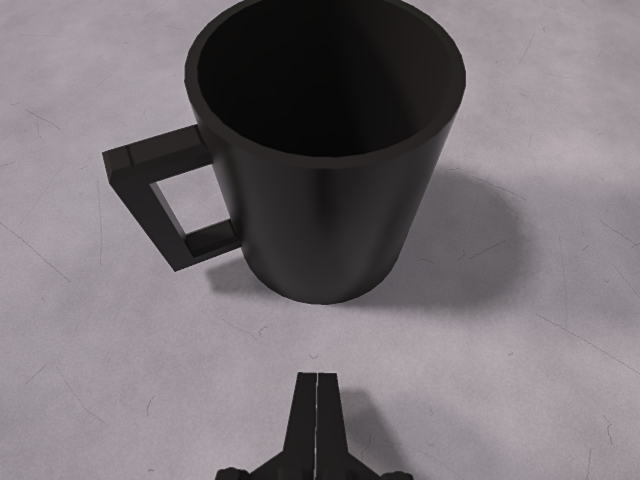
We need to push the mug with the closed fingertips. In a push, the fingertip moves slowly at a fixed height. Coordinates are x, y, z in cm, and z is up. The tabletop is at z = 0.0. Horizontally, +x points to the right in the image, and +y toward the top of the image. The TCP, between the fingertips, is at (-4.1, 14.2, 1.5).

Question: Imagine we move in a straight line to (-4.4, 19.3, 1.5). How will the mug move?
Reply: It slides along with almost no turn.

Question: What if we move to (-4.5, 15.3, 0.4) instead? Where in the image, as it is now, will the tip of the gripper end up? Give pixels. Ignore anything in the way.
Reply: (306, 369)
